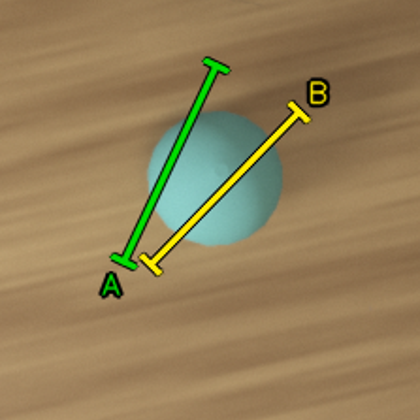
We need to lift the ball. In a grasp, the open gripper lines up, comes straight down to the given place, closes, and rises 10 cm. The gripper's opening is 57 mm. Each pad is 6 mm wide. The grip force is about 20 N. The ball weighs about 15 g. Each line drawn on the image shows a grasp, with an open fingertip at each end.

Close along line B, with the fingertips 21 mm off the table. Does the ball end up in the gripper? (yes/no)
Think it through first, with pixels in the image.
Open fingertips: [150, 264] and [298, 112]
Way in: clear.
The fingers overlap it by 15 mm from their tips.
Width at the pads: 35 mm
Once gripped, the pads press on it about 15° from head-on.
Weight: about 15 g
Center of mass: [215, 178], 4 mm horizontally from the middle of where it's gripped
The pads can hold that.
Answer: yes
